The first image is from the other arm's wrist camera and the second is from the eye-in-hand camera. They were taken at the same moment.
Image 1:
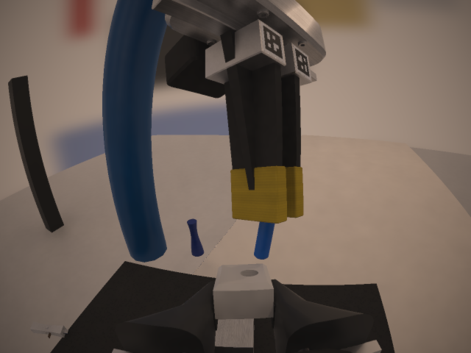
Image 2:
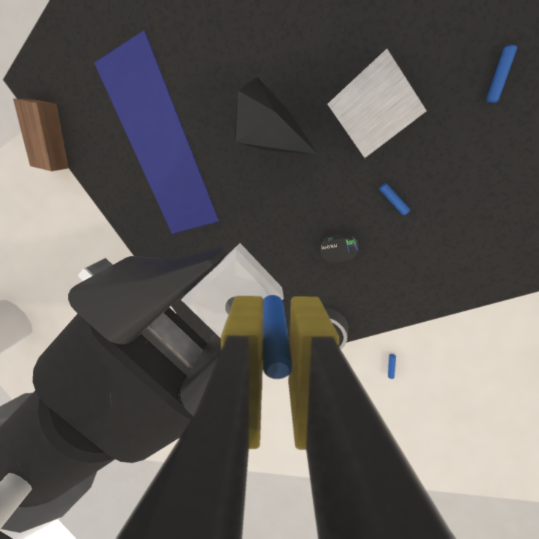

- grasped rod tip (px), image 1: (260, 257)
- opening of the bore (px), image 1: (249, 272)
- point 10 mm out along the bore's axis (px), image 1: (248, 251)
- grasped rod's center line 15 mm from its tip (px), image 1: (266, 228)
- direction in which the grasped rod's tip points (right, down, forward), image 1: [-0.14, 0.99, 0.10]
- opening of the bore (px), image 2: (236, 307)
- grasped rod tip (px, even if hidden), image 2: (272, 302)
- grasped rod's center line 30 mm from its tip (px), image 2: (277, 368)
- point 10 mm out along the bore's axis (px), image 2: (233, 318)
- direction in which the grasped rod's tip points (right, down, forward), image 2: [-0.04, -0.42, 0.91]
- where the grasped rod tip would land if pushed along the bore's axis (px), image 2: (271, 299)
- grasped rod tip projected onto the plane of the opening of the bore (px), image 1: (260, 264)
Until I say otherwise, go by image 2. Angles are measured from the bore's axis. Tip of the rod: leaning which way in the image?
Left
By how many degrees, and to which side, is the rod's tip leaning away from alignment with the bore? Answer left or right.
4 degrees, left
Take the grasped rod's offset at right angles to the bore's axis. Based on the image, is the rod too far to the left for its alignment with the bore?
No
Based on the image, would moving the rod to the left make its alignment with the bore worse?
No
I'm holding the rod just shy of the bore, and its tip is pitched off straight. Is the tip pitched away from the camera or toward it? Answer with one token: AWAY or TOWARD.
TOWARD
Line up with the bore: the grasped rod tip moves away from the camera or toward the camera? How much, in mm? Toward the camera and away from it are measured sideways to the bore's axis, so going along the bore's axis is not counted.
away, 4.7 mm
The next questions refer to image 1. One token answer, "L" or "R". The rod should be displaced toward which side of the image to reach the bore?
L
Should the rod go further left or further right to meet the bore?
left
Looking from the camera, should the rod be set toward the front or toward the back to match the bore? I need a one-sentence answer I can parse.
It should be set toward the front.
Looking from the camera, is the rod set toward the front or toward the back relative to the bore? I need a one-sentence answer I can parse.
It is set toward the back.
